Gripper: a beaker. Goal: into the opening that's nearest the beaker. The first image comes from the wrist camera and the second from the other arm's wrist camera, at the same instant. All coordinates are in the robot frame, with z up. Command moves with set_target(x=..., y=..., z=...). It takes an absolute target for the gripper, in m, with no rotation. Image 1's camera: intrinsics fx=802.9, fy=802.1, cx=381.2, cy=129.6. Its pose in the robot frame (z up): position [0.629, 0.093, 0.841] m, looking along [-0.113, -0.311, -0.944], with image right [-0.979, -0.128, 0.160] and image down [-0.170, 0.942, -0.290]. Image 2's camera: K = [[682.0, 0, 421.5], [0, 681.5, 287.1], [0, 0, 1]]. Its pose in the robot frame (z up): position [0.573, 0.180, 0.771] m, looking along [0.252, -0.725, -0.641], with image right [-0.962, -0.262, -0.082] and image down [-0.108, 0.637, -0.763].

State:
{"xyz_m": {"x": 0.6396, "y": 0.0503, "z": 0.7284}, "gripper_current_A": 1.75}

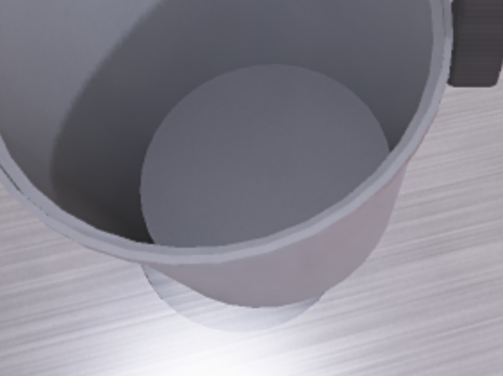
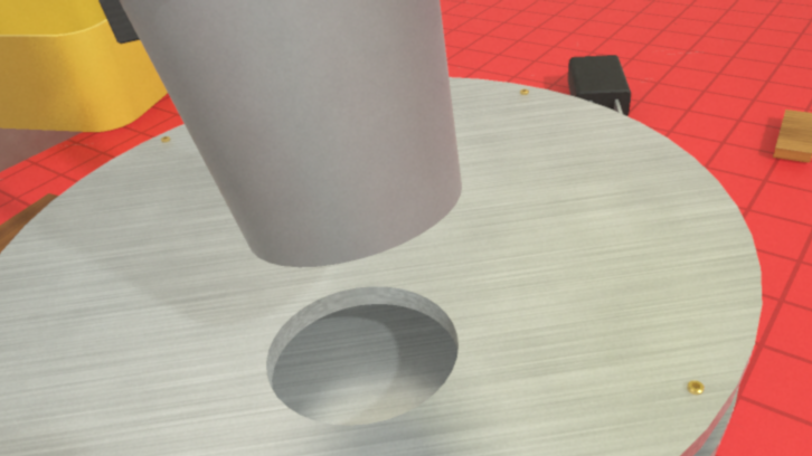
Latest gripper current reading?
1.75 A
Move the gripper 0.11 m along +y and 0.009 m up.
set_target(x=0.6396, y=0.1603, z=0.7374)
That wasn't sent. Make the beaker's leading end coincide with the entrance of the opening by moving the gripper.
set_target(x=0.6440, y=0.0516, z=0.6816)
